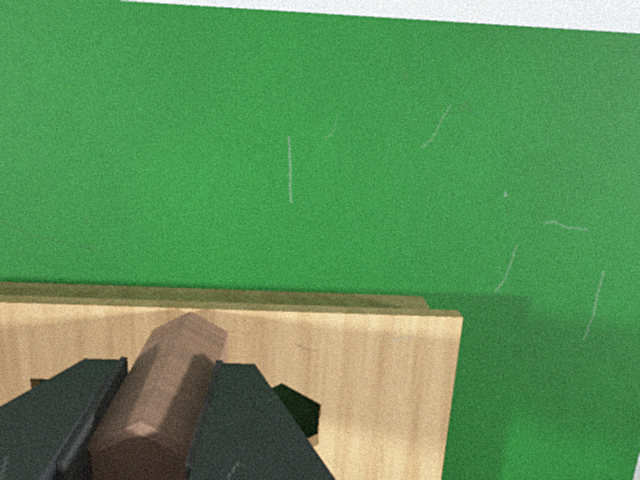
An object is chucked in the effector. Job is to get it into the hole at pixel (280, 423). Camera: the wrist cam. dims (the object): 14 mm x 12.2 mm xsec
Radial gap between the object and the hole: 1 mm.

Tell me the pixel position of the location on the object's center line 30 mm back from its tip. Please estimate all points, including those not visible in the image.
[141, 476]

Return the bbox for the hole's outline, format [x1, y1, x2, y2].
[239, 385, 321, 460]

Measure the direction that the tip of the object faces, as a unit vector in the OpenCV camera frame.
[-0.03, -0.31, 0.95]

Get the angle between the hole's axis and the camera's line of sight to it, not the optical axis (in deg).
35°

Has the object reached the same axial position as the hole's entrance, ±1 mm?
Yes

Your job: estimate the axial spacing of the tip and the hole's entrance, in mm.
0.3 mm

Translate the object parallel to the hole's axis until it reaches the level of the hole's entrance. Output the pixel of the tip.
[192, 346]

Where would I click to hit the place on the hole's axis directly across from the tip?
[280, 424]

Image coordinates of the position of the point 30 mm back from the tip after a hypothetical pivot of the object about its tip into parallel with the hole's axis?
[143, 469]

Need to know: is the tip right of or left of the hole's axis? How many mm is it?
Left, 17.3 mm

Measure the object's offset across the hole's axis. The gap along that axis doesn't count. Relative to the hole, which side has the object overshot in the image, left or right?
Left

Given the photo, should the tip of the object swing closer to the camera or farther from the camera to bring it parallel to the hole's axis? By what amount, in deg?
Farther, 2°

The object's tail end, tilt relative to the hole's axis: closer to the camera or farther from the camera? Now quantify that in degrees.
Farther, 2°

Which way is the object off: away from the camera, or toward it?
toward

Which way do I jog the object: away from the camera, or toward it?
away

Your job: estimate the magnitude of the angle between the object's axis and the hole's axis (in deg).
2°
